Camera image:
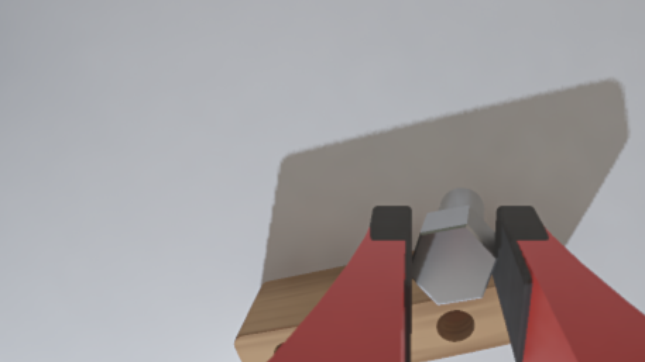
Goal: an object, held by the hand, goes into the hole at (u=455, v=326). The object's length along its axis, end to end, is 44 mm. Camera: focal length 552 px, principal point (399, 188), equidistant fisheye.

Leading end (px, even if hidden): (462, 207)
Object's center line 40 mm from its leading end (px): (453, 260)
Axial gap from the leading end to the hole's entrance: 7 mm
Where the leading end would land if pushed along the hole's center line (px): (460, 199)
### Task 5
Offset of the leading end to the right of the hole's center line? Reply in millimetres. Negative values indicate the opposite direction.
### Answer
8
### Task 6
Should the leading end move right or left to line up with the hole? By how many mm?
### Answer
Left, 8 mm
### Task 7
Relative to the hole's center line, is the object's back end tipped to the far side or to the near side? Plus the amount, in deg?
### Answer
Near side, 6°
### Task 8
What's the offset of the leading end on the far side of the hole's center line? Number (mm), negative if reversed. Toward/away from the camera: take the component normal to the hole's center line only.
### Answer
-45
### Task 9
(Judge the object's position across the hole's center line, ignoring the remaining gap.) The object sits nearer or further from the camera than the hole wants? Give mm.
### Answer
Nearer, 45 mm.
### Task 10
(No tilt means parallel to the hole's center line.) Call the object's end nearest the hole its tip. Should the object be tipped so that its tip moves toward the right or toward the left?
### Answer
Its tip should move toward the left.
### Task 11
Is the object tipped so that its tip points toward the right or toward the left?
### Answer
Its tip points toward the right.
